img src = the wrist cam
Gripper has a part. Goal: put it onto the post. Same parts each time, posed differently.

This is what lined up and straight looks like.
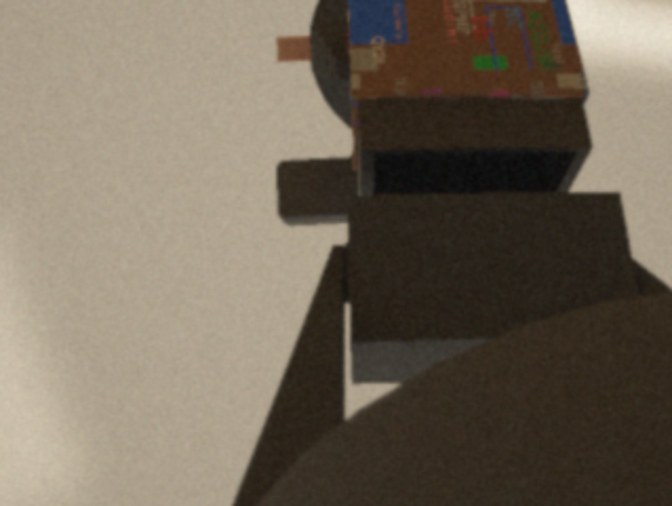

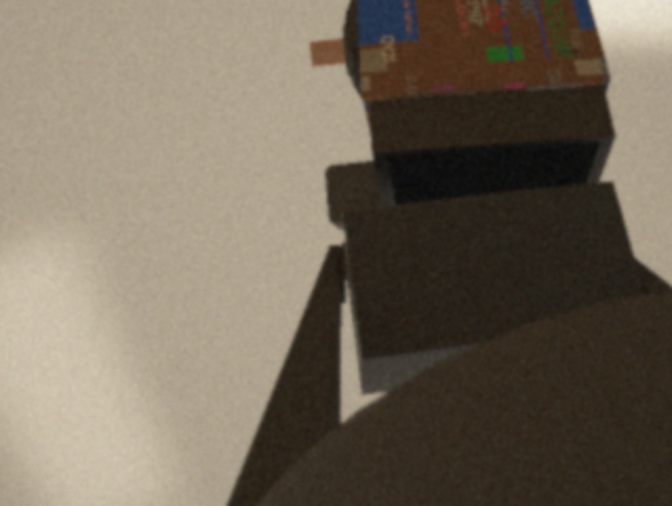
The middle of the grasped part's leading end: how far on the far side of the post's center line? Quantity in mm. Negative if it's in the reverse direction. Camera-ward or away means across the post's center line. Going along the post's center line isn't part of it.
5
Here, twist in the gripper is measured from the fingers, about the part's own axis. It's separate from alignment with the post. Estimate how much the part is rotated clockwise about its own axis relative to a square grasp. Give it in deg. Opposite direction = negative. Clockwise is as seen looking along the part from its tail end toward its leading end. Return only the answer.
0
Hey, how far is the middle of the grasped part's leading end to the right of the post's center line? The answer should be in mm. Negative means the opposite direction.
-6
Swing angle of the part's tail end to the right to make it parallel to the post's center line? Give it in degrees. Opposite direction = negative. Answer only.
-6
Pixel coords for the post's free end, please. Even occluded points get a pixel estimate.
(492,179)

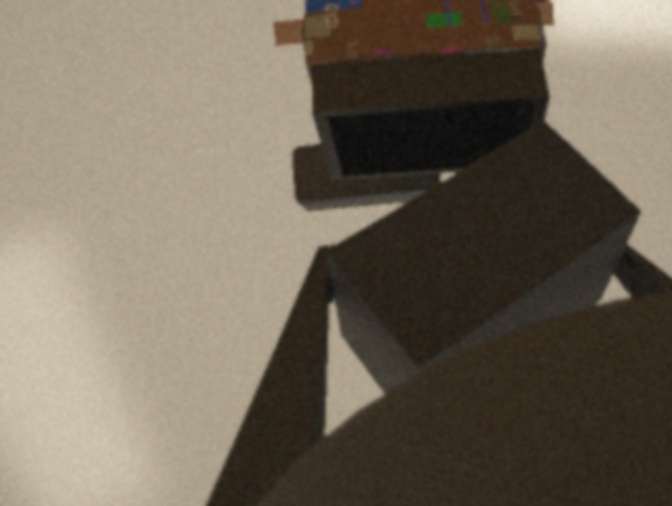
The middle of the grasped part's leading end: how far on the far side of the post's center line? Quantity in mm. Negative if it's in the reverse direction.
6
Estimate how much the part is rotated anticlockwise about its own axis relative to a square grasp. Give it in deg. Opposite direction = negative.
3
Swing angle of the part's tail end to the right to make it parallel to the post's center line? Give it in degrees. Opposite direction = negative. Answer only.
-34
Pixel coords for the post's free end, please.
(432,141)

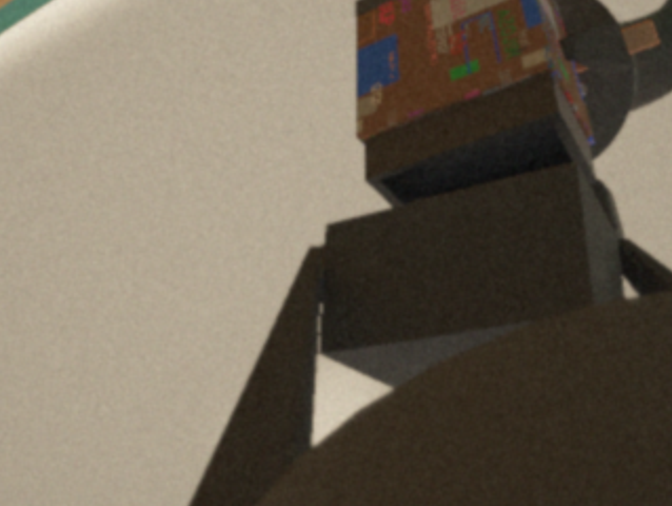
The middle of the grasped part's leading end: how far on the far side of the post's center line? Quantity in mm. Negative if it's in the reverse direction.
-8
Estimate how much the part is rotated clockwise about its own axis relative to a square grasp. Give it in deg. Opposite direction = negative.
-31
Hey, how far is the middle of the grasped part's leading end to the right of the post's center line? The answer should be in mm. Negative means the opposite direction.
-3
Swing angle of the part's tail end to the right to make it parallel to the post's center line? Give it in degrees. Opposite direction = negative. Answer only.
3
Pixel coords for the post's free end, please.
(484,180)

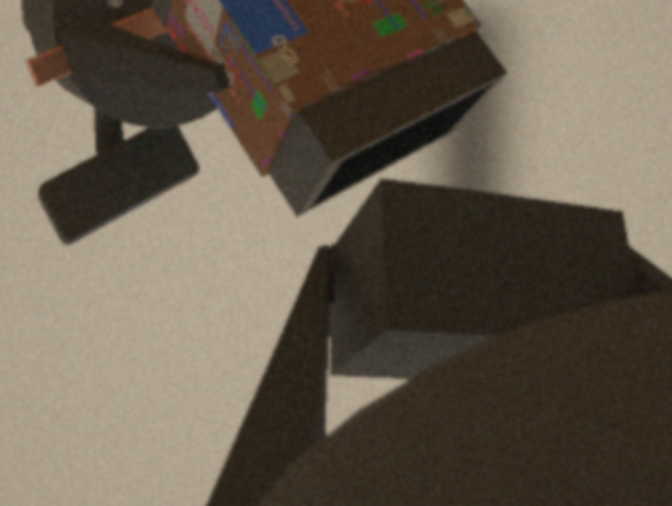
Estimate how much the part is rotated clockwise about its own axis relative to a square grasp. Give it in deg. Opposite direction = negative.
17
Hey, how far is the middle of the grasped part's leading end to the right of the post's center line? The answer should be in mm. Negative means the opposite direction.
2
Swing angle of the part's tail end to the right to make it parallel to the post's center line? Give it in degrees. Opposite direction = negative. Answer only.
26
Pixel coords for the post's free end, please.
(402,145)

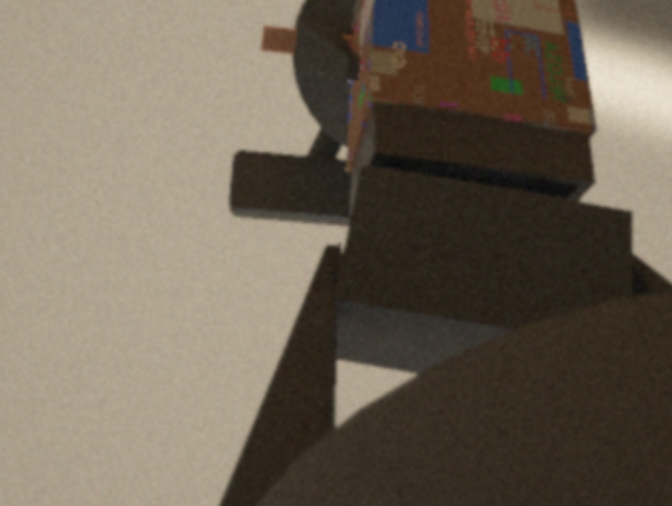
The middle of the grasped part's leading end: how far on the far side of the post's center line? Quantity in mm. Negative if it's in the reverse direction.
-2
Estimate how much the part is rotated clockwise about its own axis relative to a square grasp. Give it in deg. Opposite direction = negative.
0
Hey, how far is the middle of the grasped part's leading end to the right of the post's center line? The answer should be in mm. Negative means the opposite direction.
4
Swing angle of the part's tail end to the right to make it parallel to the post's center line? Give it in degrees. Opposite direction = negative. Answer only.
7
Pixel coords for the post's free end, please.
(468,199)

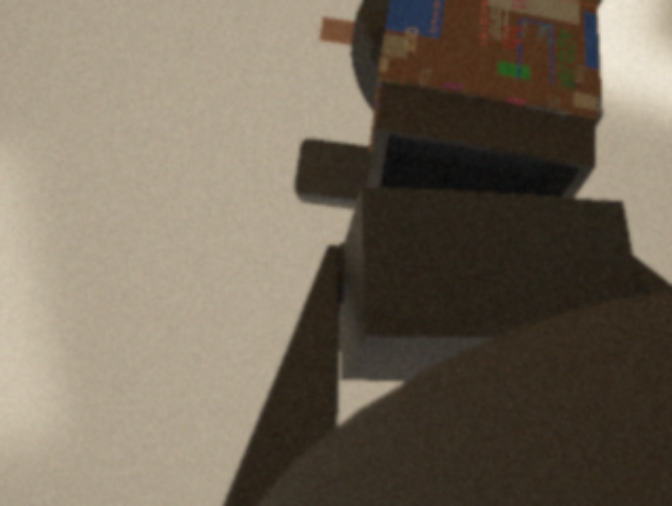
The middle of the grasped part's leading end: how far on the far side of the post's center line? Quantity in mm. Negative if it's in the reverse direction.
-6
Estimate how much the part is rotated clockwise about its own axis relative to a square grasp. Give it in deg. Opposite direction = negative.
8
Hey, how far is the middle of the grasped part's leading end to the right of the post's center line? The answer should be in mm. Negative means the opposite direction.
1
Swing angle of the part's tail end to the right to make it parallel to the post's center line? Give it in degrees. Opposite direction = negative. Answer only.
-10
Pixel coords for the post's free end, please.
(474,179)

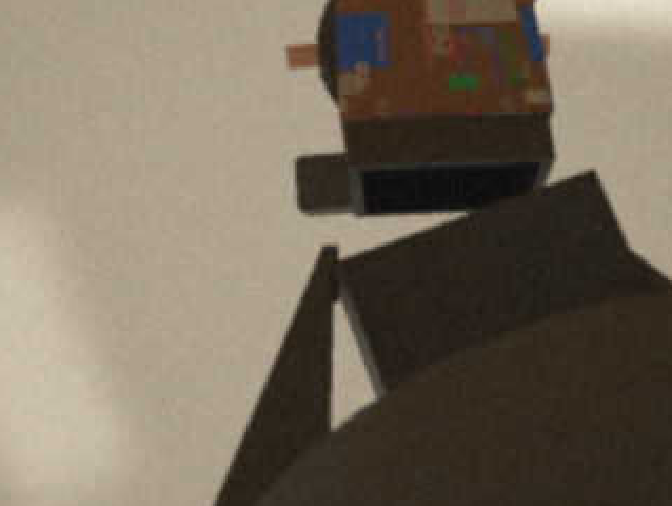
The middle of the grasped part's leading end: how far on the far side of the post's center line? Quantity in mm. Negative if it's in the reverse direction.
-19
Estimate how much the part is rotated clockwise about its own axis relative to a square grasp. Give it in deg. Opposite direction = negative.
1
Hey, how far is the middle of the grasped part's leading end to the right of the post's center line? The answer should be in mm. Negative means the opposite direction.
1
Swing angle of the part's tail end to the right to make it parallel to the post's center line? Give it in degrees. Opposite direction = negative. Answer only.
-17
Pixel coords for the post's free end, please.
(449,189)
